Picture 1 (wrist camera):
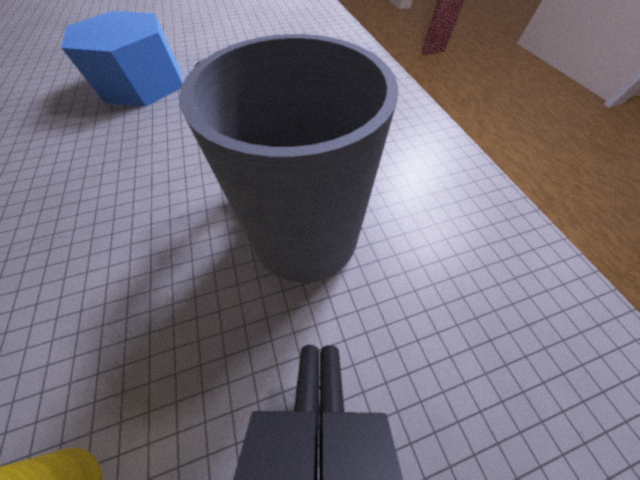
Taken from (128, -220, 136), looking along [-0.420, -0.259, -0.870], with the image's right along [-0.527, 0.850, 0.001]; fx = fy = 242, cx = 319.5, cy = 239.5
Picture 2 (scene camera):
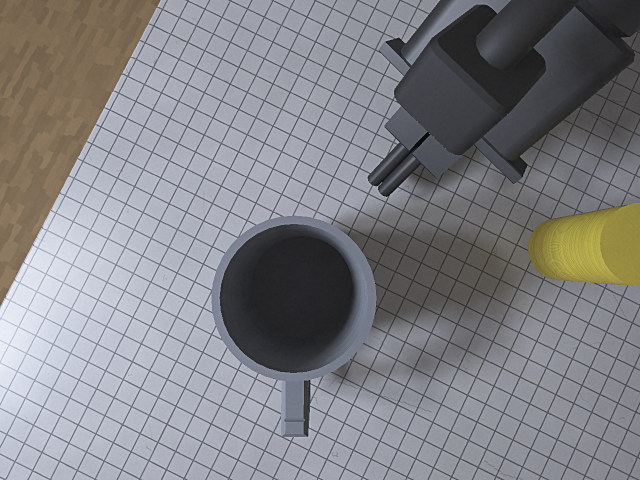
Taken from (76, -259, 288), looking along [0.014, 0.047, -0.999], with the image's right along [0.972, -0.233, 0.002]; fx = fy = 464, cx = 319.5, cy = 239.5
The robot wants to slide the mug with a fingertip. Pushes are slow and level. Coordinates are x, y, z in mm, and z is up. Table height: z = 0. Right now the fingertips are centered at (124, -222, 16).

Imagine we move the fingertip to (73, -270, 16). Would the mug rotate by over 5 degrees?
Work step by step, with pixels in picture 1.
The push goes from (319, 364) to (296, 232).
In picture 1, it goes mostly up.
The center of mass is at (292, 183). Projected to the push's height, it's at (296, 212).
The push's line passes through the center of mass.
Pushing up, through the center of mass, slides it with almost no turn.
Answer: No.

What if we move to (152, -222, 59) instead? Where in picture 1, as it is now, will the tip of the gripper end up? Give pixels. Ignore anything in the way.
(257, 469)

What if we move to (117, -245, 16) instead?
(287, 322)
